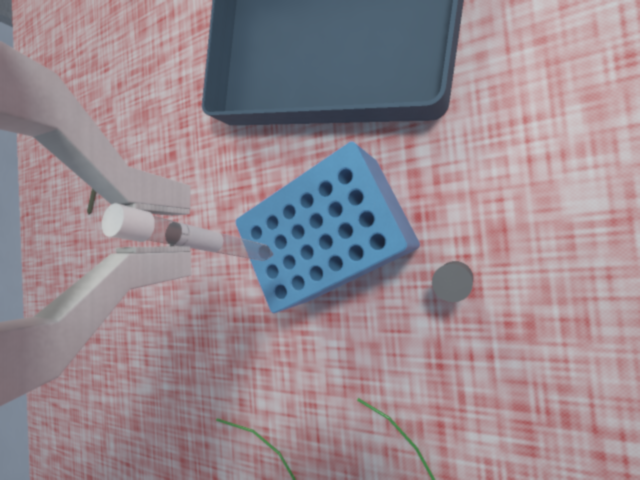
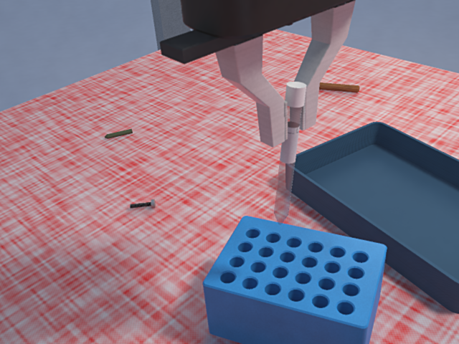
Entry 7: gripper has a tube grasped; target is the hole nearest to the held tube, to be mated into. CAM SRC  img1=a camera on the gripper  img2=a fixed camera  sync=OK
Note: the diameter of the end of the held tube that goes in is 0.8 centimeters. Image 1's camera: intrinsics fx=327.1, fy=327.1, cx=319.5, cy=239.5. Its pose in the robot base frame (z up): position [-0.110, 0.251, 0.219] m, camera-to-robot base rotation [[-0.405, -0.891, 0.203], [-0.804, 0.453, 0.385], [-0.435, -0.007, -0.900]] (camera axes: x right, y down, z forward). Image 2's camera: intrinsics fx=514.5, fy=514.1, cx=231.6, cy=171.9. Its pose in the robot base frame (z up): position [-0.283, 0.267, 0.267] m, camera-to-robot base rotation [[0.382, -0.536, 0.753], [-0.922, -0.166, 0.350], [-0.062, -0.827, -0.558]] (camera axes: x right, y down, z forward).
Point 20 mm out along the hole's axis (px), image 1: (289, 253)
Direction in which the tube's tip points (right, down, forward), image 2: [-0.06, 0.88, 0.47]
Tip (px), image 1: (271, 254)
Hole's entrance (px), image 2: (279, 271)
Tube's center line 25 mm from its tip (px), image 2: (284, 184)
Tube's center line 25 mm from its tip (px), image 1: (239, 247)
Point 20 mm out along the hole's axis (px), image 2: (279, 246)
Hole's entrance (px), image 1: (306, 252)
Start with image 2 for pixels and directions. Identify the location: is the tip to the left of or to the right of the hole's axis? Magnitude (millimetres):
0.4 mm right
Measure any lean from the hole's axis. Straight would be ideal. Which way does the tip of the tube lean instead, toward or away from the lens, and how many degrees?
Toward the lens, 6°
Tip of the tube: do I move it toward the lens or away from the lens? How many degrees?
Away from the lens, 6°
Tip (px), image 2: (279, 223)
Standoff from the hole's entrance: 37.6 mm
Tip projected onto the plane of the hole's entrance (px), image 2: (280, 272)
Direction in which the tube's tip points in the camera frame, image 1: [0.43, 0.16, 0.89]
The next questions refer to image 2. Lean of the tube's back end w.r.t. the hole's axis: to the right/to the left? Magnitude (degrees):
6° right
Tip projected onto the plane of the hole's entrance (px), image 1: (307, 252)
